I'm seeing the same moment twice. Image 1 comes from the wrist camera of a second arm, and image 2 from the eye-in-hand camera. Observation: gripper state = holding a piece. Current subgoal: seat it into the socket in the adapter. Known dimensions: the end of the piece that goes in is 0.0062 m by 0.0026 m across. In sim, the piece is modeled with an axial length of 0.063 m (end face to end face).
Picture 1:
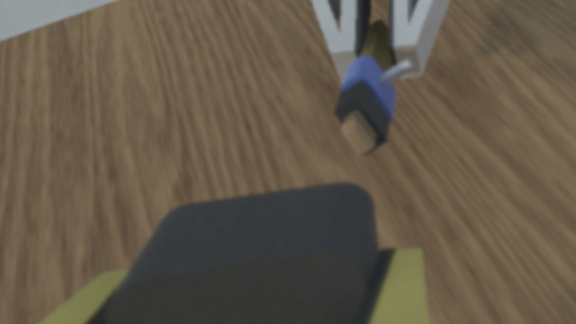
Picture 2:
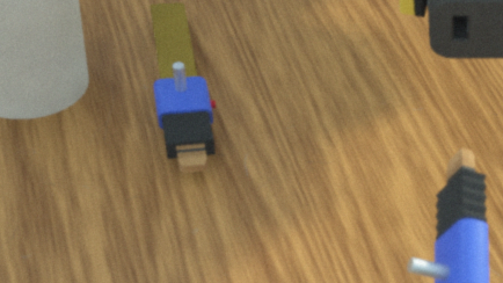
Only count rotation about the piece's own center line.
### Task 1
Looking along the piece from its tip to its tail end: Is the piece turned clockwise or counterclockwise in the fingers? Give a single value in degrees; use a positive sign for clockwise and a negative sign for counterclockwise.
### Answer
-28
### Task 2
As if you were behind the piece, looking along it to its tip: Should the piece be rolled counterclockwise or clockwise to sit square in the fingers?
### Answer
counterclockwise
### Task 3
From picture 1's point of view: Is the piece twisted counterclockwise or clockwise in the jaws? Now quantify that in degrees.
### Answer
28° counterclockwise
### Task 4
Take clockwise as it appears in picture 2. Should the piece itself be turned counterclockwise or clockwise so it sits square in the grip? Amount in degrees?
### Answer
28° counterclockwise
